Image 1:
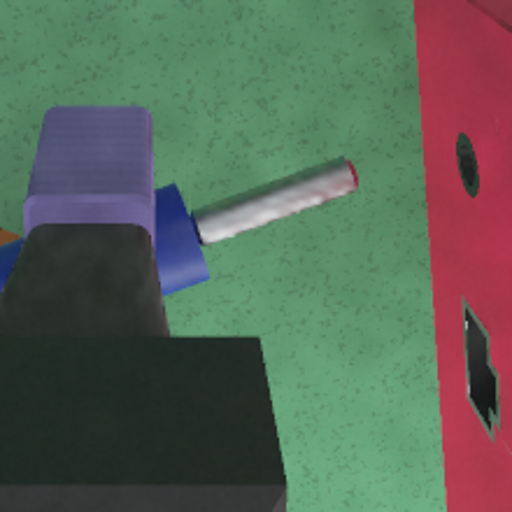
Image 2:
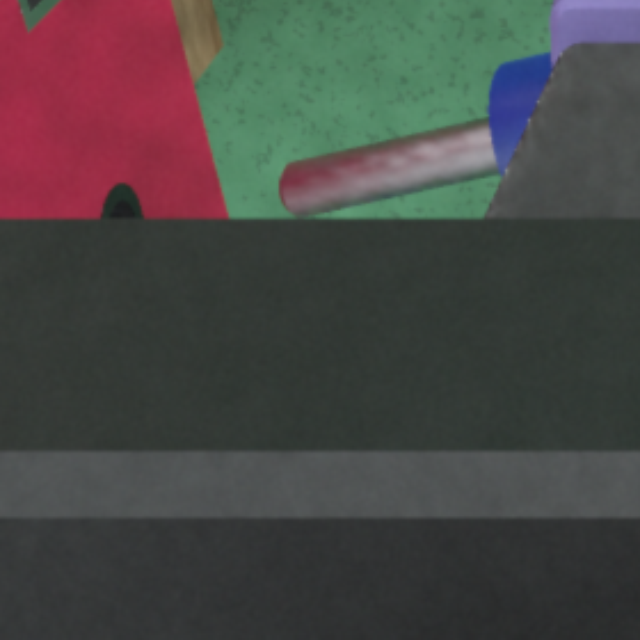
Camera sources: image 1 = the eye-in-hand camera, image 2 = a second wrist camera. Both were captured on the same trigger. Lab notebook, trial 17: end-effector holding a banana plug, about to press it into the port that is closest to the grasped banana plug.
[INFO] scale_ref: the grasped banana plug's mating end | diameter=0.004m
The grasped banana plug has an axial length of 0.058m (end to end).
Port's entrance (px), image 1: (467, 164)
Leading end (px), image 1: (353, 172)
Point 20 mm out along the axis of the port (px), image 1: (275, 195)
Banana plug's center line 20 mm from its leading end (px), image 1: (174, 237)
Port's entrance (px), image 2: (122, 232)
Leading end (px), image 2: (289, 191)
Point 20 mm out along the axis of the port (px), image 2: (401, 206)
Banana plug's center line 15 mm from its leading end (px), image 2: (482, 147)
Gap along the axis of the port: 11.1 mm
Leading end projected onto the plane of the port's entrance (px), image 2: (138, 205)
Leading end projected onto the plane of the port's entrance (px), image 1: (457, 155)

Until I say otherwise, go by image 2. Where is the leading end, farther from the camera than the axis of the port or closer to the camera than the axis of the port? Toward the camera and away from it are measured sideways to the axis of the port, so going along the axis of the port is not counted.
Farther

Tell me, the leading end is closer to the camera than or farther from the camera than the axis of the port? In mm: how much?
Farther, 2.6 mm

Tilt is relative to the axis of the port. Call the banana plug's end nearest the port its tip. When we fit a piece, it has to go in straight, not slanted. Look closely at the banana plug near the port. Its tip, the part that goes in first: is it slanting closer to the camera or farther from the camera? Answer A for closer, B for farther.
B

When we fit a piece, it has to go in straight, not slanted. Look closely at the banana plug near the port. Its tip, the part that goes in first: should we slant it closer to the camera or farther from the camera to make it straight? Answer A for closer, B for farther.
A

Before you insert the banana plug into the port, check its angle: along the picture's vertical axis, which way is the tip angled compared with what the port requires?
Down

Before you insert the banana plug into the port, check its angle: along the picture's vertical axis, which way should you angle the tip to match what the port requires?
Up

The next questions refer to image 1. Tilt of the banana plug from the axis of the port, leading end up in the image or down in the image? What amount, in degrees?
Up, 11 degrees

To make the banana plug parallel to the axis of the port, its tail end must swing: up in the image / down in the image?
Up

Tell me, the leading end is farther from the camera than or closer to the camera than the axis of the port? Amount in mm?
Farther, 2.9 mm
